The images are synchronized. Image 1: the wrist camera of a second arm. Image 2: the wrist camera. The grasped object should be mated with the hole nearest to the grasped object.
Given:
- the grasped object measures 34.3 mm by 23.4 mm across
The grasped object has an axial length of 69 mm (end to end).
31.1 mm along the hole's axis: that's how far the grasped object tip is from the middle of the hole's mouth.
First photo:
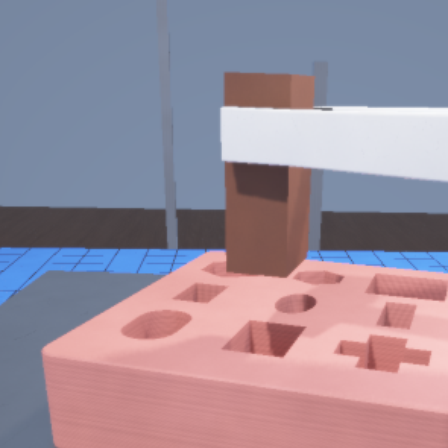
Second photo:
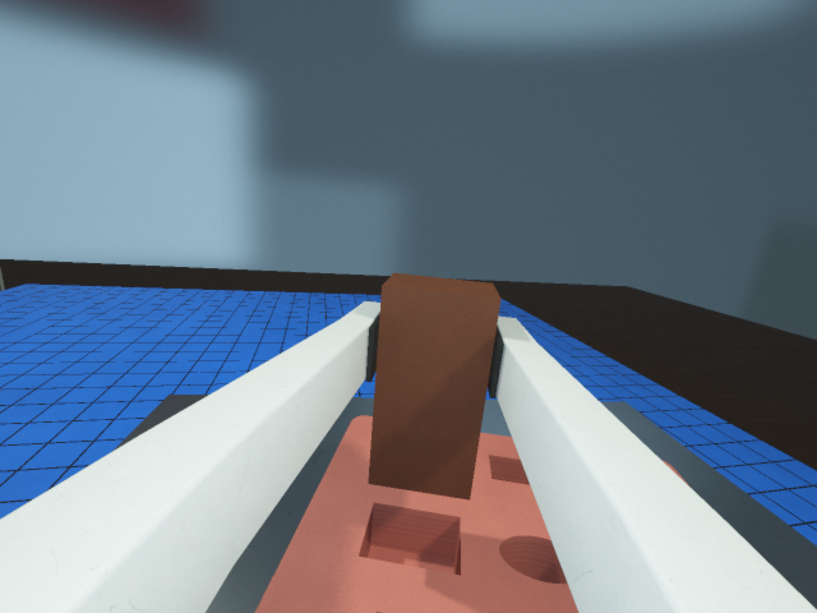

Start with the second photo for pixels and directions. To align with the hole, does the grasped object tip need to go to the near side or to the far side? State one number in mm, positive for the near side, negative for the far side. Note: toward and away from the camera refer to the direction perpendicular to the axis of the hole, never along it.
-0.9

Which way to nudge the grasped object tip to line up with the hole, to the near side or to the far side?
Far side

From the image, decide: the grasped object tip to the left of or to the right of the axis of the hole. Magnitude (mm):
Right, 0.3 mm
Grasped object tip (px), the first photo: [268, 264]
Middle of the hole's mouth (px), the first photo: [265, 337]
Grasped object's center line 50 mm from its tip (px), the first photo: [271, 130]
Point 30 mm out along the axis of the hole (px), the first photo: [266, 266]
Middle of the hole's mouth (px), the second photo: [413, 535]
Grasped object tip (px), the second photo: [421, 468]
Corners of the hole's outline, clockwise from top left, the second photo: [373, 502], [460, 517], [460, 575], [358, 556]
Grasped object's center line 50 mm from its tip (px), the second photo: [435, 339]
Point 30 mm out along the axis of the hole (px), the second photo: [420, 469]
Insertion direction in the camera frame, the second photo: [-0.09, 0.96, 0.26]
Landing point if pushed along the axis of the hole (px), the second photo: [413, 537]
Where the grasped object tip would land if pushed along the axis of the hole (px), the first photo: [267, 337]
